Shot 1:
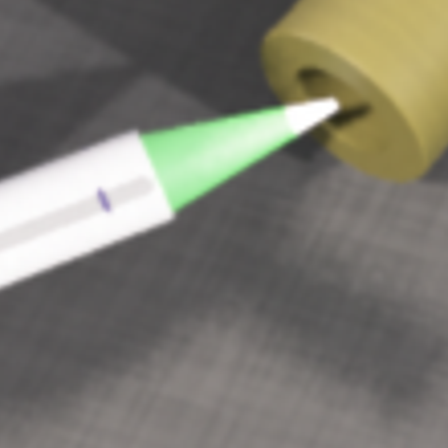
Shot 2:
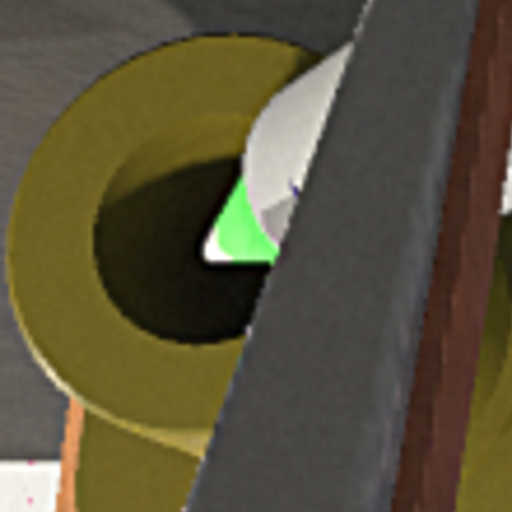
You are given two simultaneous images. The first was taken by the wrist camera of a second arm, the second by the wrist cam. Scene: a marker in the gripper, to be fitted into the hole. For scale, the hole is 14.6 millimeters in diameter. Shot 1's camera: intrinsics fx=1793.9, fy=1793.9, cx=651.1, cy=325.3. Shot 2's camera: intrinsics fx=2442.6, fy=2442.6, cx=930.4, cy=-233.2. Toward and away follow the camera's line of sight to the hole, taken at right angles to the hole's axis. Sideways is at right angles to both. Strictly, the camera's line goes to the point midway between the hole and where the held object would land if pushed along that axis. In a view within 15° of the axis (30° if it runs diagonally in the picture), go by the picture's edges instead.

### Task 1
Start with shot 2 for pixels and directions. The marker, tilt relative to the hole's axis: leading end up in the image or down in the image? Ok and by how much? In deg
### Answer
2 degrees down

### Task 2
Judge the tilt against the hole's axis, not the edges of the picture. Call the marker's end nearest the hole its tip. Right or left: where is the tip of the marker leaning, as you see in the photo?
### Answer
left

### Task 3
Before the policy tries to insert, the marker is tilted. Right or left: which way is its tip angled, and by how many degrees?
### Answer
Left, 32 degrees

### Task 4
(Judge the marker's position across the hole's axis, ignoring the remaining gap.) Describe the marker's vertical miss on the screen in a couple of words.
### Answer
Too far down

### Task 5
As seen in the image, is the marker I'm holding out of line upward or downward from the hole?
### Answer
downward
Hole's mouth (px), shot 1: (341, 110)
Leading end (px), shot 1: (334, 104)
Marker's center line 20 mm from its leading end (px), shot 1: (181, 163)
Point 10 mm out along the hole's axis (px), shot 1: (292, 166)
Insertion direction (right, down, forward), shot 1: [0.53, -0.73, 0.43]
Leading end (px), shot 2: (213, 250)
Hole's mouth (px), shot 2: (210, 227)
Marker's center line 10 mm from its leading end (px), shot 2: (266, 219)
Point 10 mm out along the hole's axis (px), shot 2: (165, 195)
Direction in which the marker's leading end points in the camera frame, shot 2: [-0.54, 0.34, 0.77]
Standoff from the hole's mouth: 0.5 mm
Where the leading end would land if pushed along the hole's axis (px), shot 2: (215, 252)
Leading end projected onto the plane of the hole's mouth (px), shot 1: (337, 101)
